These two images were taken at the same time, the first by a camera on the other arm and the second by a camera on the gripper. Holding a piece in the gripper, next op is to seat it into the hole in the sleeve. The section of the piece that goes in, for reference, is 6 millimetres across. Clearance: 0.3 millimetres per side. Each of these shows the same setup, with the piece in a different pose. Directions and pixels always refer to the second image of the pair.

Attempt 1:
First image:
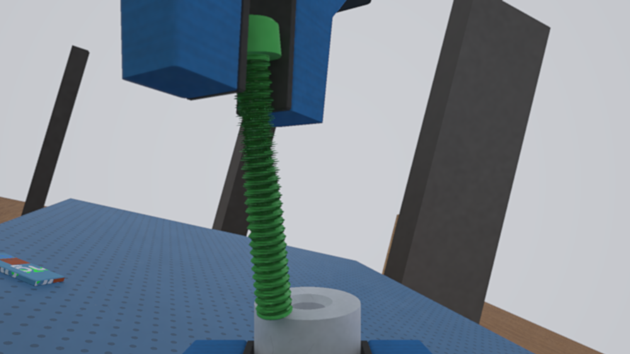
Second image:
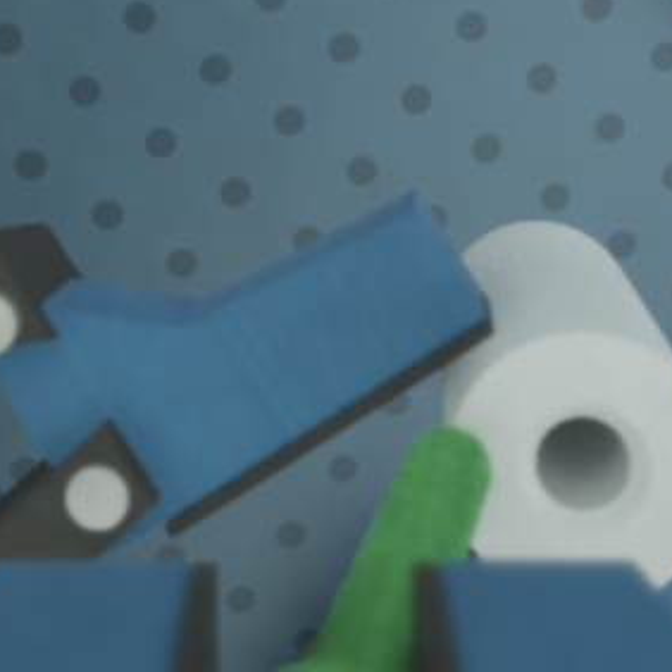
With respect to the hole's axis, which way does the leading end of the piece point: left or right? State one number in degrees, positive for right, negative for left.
+8
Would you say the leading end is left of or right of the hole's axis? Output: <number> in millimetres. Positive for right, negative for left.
-9.0
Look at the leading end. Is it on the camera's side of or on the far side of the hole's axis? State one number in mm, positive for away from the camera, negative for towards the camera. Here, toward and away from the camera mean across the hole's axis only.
-1.8
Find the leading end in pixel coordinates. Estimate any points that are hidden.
(449, 465)
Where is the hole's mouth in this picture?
(584, 469)
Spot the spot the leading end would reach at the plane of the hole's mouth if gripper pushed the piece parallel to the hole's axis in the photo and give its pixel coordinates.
(449, 463)
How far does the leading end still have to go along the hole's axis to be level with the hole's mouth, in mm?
0.5 mm

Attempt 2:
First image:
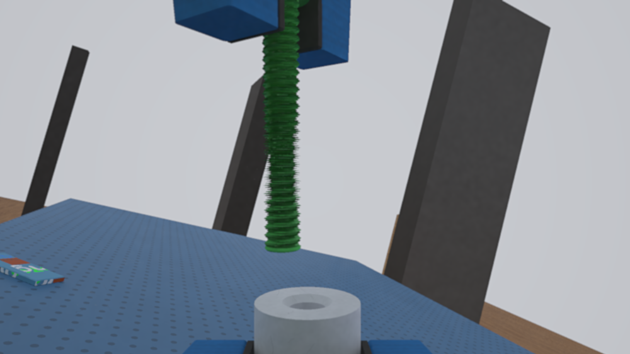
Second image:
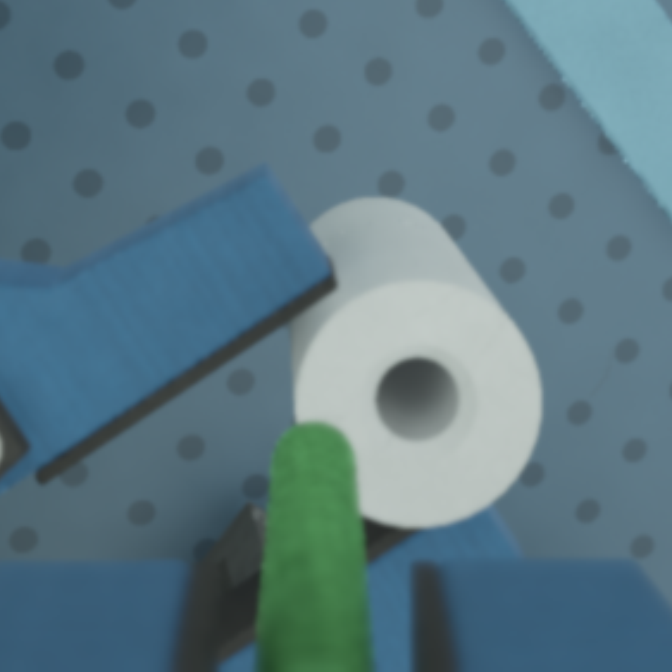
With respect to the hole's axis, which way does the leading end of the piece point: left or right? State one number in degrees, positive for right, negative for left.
+2
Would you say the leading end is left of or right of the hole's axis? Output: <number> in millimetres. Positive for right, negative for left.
-8.4
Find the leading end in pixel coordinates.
(314, 460)
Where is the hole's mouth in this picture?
(418, 403)
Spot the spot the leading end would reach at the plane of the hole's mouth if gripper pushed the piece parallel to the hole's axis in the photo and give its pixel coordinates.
(309, 415)
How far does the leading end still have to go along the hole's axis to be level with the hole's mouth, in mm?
10.7 mm

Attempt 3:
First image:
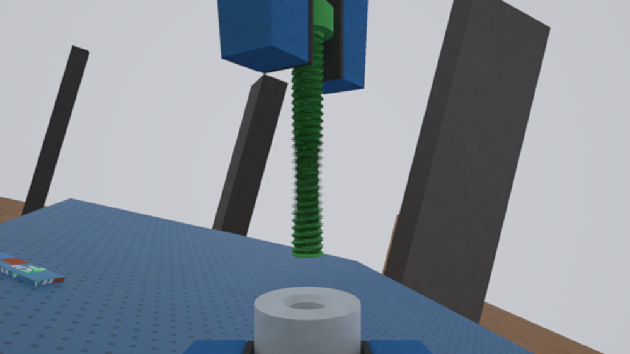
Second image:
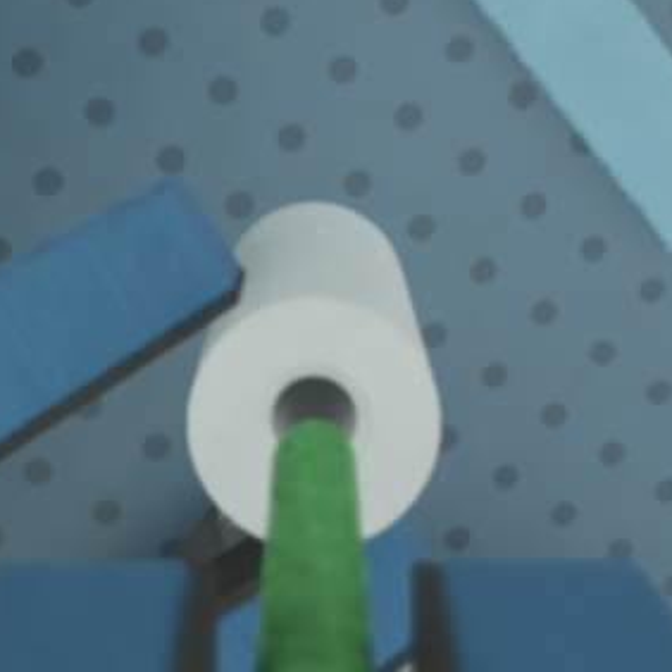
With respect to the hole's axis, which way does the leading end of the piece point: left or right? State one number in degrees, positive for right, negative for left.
0
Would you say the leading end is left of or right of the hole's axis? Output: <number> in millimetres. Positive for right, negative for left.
0.0
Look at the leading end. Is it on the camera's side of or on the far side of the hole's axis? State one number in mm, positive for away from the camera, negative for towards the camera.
0.0
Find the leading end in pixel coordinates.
(314, 460)
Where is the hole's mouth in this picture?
(314, 423)
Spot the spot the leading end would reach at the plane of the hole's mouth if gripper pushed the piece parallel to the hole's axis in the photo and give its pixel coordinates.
(314, 423)
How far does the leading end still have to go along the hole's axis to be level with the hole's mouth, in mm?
8.2 mm

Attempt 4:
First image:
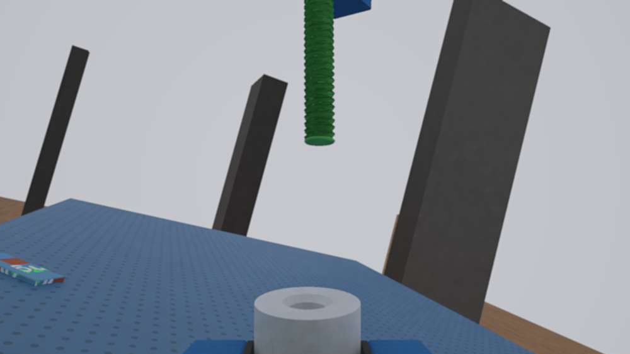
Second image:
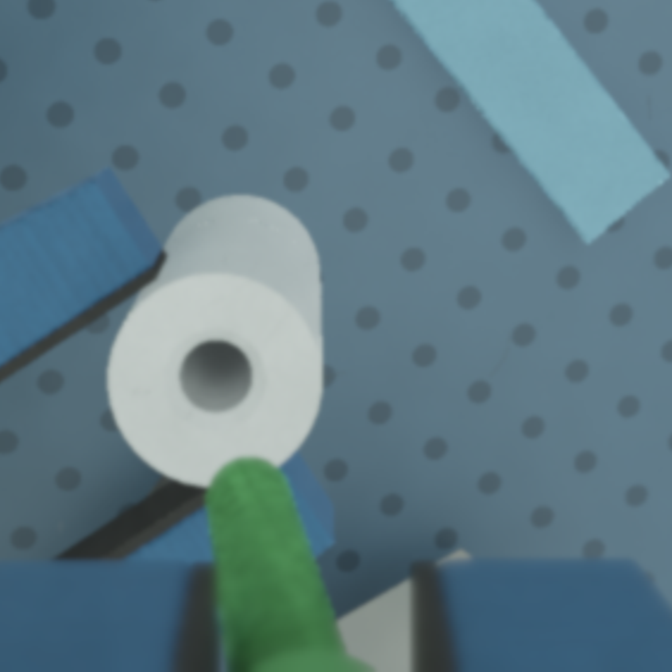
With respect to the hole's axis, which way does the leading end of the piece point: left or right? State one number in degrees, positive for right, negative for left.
-5
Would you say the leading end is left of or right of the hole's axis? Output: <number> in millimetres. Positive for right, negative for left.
+4.1
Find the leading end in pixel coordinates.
(247, 497)
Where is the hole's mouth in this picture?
(215, 380)
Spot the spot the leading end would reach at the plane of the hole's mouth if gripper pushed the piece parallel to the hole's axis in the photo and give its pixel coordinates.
(262, 380)
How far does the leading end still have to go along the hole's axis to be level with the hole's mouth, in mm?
28.8 mm

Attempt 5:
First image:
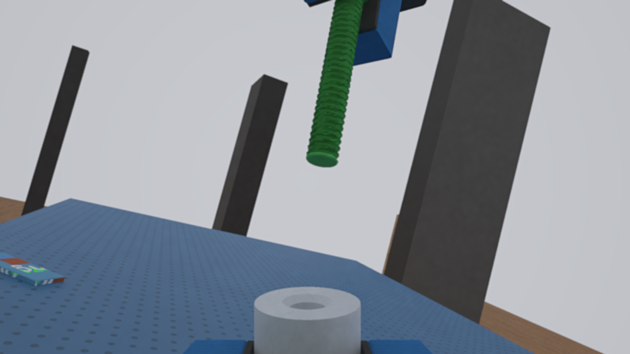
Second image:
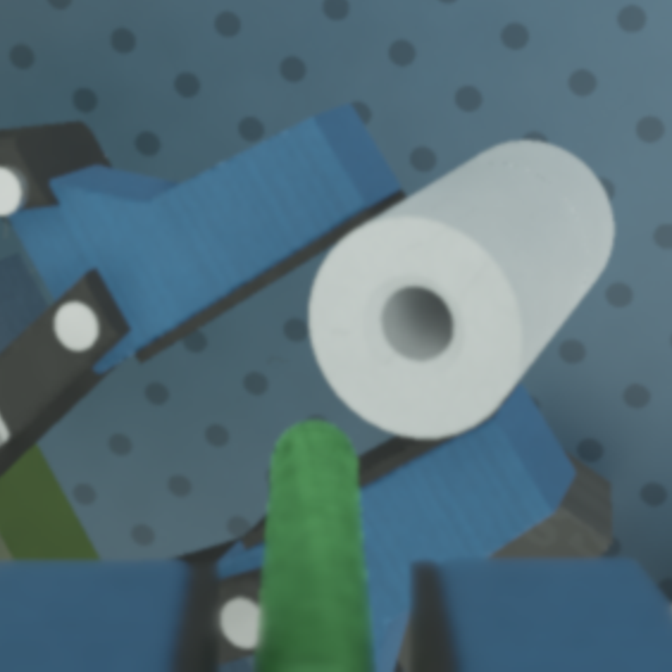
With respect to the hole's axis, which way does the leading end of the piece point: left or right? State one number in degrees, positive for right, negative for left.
-21
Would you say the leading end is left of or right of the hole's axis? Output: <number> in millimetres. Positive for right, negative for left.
+0.6
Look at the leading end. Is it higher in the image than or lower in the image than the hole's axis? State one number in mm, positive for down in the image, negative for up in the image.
+2.6
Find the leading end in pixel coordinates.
(314, 460)
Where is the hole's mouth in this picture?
(412, 327)
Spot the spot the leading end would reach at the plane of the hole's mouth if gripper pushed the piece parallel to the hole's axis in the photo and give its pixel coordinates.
(419, 358)
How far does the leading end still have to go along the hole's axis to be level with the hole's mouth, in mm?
25.0 mm

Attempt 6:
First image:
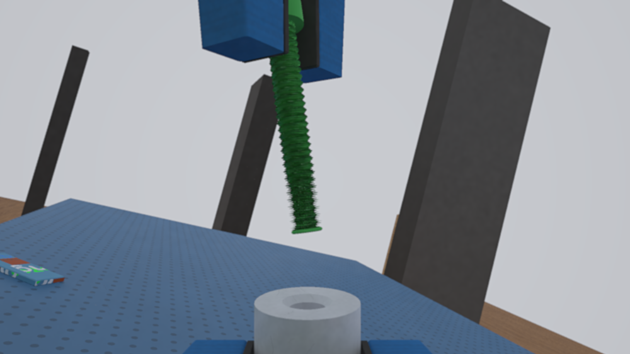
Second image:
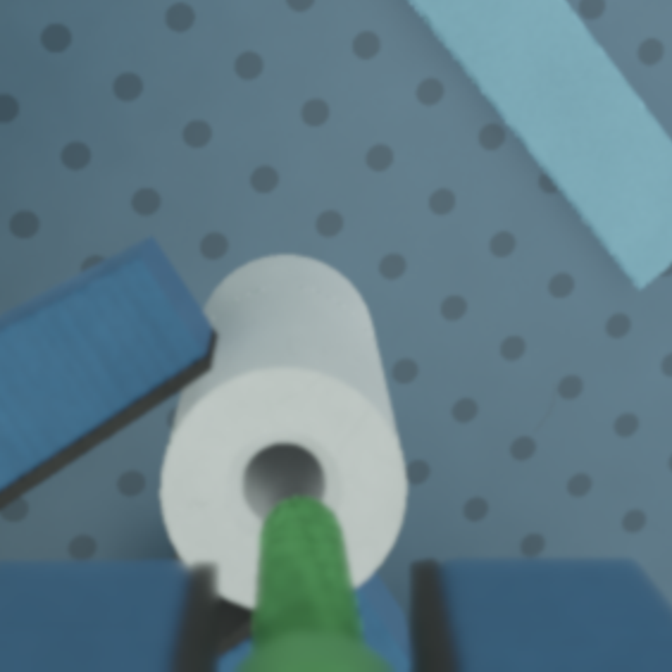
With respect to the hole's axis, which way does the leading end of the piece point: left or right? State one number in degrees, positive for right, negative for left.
0
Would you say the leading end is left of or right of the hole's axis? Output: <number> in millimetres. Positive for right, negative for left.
+1.3
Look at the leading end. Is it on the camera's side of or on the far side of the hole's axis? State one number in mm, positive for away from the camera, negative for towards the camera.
-0.9
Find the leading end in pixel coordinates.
(301, 539)
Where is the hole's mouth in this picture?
(283, 489)
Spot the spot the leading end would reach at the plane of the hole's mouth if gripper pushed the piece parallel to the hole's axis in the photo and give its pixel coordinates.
(300, 477)
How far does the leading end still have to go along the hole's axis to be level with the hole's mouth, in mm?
12.2 mm
